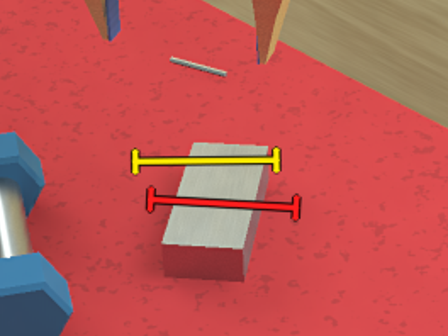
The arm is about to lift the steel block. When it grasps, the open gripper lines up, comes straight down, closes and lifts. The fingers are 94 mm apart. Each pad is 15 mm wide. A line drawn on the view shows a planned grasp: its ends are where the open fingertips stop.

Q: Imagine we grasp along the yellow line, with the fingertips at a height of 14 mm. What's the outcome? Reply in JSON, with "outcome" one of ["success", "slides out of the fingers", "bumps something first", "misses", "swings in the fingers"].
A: {"outcome": "swings in the fingers"}
